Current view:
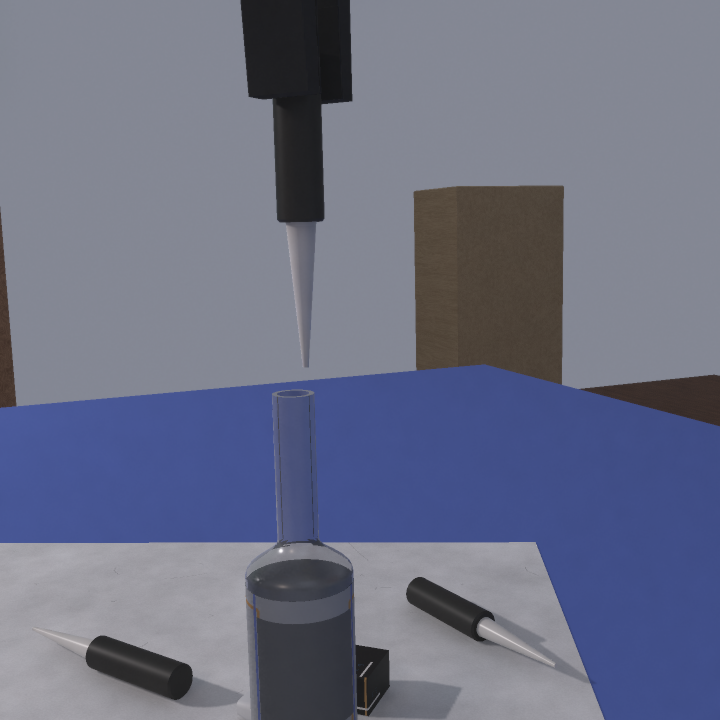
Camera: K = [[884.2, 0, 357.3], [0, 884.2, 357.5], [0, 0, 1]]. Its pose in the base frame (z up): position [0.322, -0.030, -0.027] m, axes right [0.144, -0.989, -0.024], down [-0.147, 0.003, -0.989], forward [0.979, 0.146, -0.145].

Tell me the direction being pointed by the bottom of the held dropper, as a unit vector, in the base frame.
[0.00, 0.00, -1.00]
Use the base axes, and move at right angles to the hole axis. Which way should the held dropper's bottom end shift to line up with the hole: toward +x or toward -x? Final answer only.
-x
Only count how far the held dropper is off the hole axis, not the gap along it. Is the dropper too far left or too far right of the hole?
right
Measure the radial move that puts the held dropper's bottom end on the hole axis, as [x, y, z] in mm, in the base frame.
[-12.7, 2.1, 0.0]
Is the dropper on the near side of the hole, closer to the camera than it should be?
No
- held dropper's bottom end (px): (305, 367)
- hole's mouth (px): (293, 393)
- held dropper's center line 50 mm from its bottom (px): (301, 226)
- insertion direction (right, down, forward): [0.02, 0.99, 0.14]
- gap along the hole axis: 0.72 cm
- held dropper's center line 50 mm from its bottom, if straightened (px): (301, 226)
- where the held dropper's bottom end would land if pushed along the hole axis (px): (306, 386)
